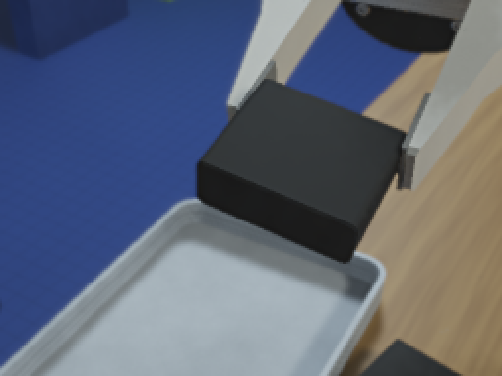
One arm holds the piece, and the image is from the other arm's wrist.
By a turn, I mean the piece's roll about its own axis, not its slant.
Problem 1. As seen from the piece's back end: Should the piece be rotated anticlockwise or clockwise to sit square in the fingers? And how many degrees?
clockwise, 8°

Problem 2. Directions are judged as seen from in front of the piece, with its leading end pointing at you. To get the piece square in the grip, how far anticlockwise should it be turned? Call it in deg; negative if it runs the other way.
8

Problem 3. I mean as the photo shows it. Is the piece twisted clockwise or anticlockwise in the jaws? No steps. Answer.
clockwise
